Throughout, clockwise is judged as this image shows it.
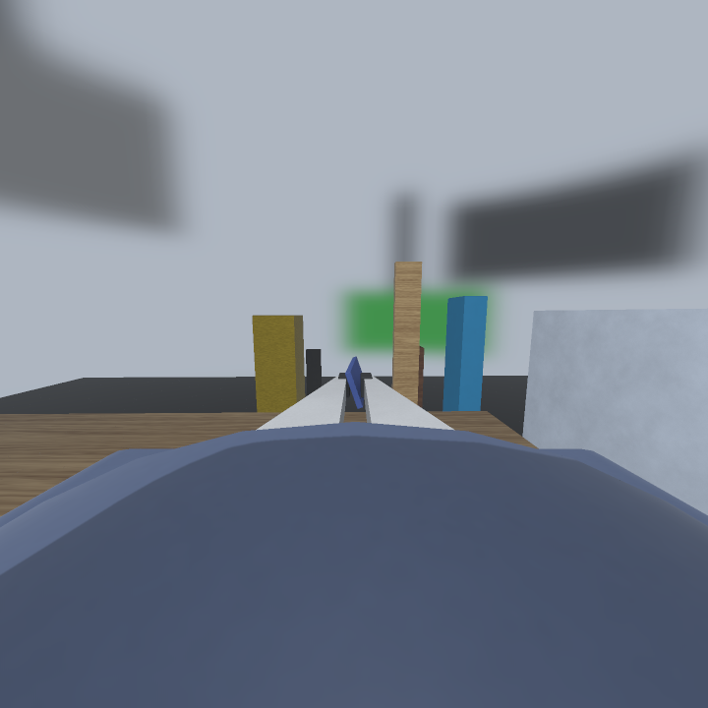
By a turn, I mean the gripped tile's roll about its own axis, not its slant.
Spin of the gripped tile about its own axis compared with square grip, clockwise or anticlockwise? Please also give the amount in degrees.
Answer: anticlockwise, 19°
